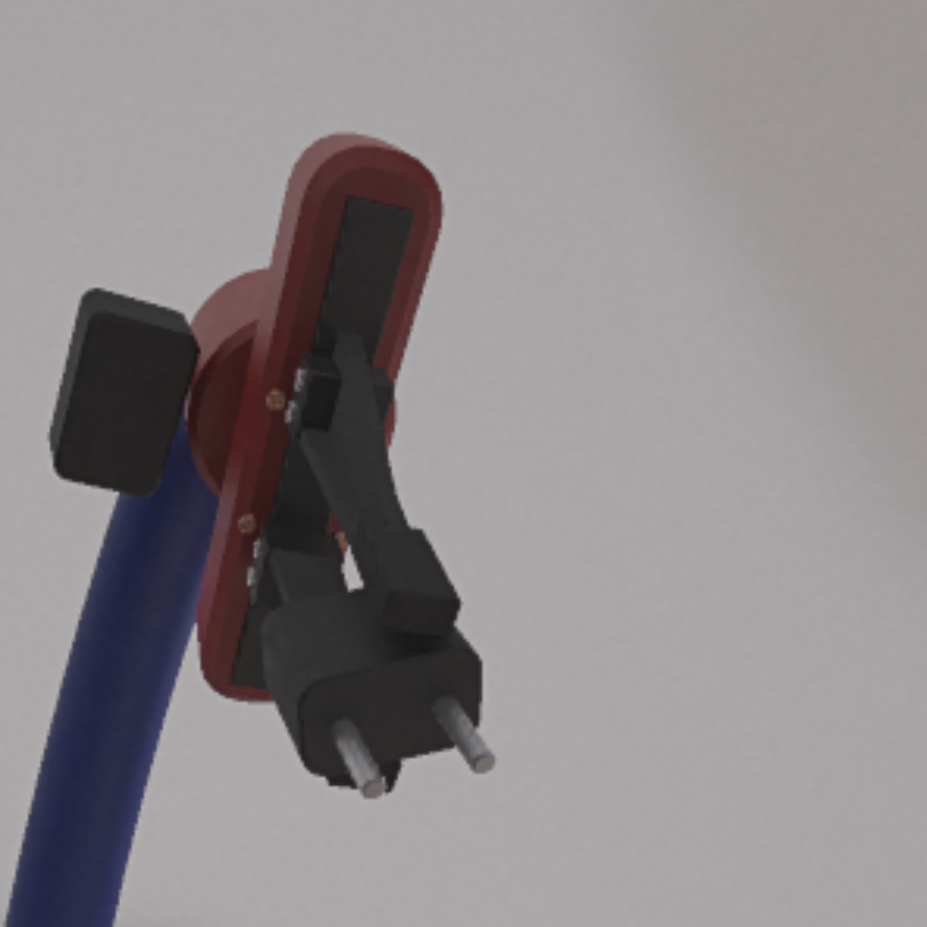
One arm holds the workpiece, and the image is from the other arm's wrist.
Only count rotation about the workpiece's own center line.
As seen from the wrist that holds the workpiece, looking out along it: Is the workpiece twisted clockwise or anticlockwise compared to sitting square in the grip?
clockwise
